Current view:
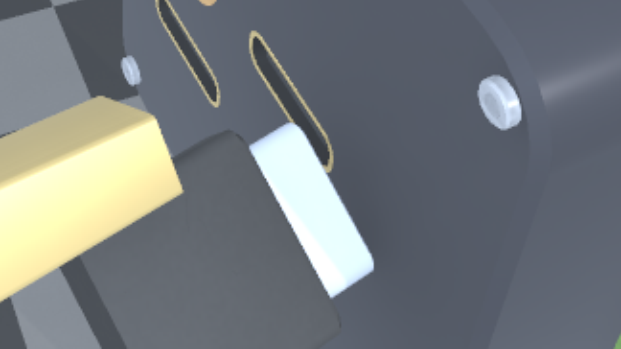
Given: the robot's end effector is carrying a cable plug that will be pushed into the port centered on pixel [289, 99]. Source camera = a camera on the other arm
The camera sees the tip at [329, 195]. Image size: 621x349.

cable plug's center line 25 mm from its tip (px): [131, 321]
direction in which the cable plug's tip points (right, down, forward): [0.82, -0.38, 0.42]
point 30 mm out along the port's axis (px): [37, 196]
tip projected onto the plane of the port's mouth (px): [349, 187]
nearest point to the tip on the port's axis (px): [270, 107]

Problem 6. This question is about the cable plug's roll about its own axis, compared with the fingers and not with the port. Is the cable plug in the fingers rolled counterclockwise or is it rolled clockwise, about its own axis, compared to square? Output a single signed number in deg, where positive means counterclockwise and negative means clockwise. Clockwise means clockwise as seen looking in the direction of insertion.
20.1

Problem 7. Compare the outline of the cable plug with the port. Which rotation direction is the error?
Clockwise

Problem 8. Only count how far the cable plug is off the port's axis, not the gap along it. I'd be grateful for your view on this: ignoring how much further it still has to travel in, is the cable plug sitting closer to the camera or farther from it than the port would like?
closer

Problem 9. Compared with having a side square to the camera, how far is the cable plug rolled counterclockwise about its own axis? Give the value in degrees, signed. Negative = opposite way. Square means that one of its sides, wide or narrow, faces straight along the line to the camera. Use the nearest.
-8.5

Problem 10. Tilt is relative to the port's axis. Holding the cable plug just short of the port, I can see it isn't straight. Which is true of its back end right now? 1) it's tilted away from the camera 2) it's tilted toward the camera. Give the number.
2

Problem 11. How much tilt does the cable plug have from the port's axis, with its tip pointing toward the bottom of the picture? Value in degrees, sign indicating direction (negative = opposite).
-8.7
